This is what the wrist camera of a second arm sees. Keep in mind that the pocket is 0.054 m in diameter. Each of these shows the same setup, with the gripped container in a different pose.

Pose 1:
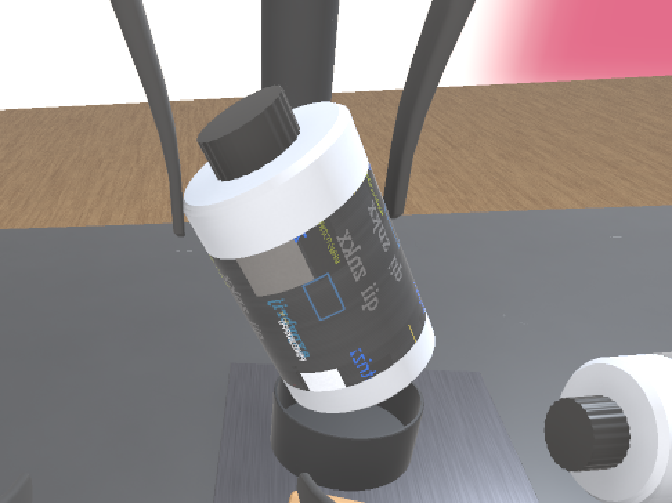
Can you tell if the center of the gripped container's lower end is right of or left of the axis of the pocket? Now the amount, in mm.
Right, 2.6 mm
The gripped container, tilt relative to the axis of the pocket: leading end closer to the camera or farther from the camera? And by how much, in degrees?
Farther, 10 degrees
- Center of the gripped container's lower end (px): [359, 362]
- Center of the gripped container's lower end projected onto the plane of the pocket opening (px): [351, 407]

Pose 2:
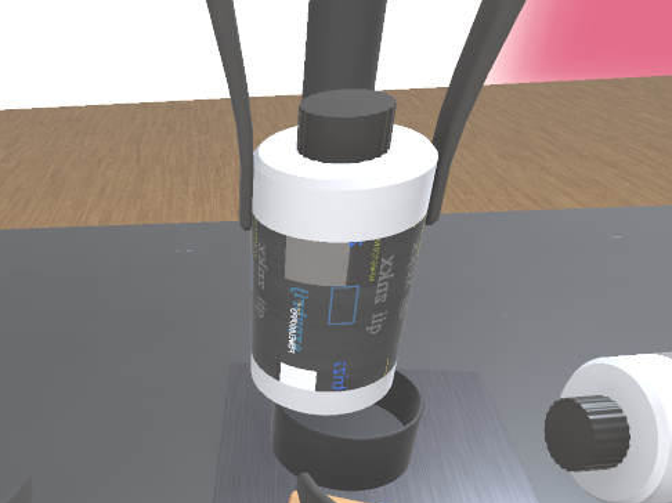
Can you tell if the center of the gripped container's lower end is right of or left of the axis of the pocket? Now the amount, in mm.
Left, 11.0 mm
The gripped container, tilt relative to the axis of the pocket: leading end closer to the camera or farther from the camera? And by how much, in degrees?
Farther, 5 degrees
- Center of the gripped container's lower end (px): [320, 372]
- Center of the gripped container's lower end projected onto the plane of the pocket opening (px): [317, 393]

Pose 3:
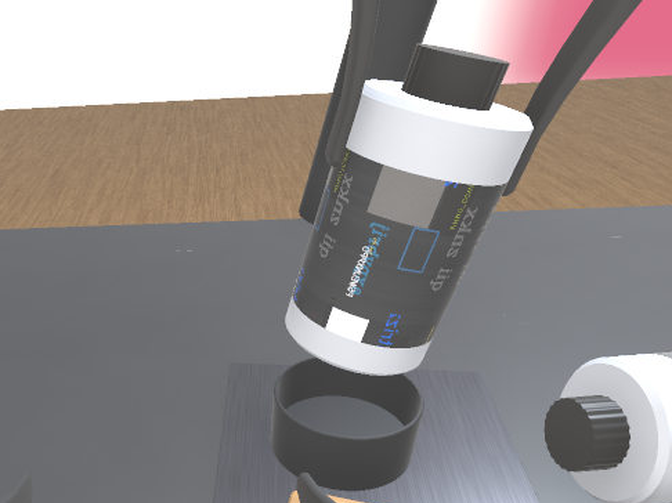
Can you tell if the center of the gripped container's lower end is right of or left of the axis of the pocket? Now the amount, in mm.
Left, 1.5 mm
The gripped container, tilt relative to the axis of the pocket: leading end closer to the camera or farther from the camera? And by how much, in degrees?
Closer, 4 degrees
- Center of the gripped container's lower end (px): [351, 339]
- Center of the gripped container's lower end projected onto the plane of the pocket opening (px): [344, 382]

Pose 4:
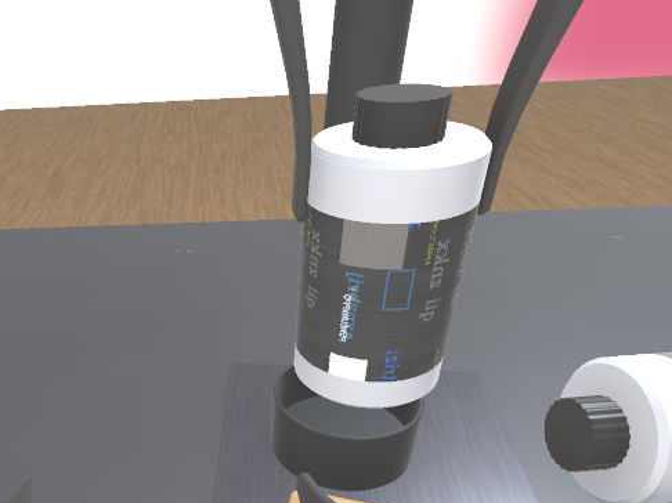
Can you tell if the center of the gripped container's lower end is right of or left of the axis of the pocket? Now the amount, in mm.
Right, 4.7 mm
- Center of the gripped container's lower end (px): [363, 370]
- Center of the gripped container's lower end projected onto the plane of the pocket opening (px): [360, 390]

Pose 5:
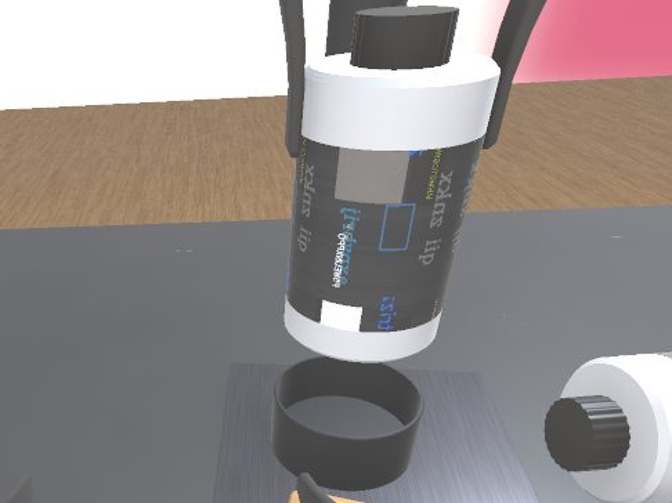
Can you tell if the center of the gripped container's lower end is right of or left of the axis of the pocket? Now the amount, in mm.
0.0 mm
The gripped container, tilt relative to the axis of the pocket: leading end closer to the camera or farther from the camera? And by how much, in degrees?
0 degrees
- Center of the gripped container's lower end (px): [357, 326]
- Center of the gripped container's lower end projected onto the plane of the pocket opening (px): [347, 392]

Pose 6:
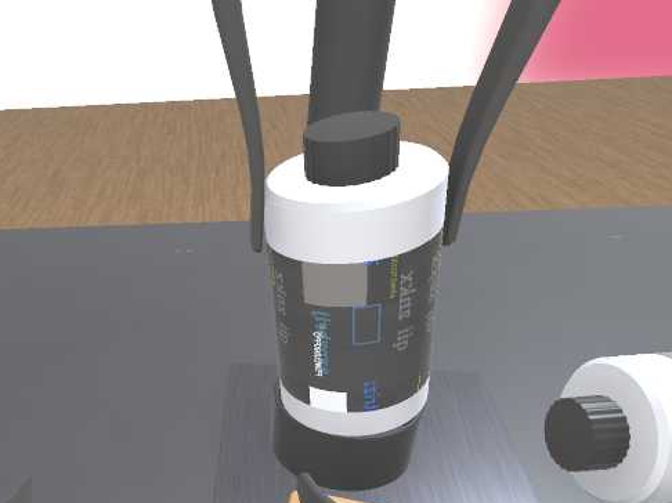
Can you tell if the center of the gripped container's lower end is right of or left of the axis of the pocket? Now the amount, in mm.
Right, 1.7 mm
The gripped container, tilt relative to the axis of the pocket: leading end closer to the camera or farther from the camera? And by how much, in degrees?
Farther, 4 degrees
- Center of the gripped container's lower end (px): [351, 393]
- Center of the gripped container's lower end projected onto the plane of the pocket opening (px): [350, 403]

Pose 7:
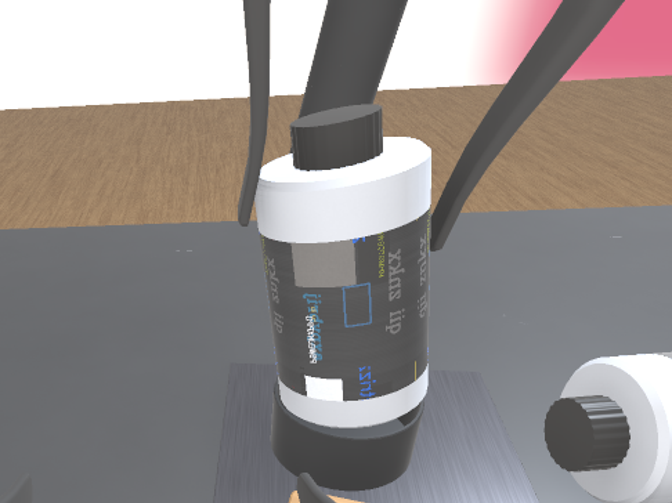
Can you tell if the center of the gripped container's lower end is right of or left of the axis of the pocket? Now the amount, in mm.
Right, 1.4 mm
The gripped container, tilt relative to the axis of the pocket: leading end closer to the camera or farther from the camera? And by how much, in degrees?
Closer, 2 degrees
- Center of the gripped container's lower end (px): [351, 390]
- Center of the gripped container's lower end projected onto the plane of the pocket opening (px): [349, 403]

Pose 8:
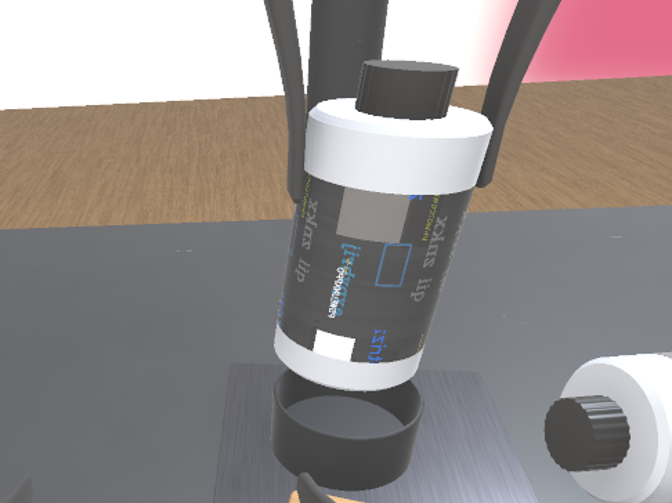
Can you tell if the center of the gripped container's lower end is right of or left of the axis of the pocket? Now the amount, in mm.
Left, 3.4 mm
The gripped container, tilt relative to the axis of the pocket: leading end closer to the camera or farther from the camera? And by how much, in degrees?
Closer, 3 degrees
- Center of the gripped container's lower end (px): [343, 355]
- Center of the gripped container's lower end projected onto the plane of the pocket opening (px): [338, 391]
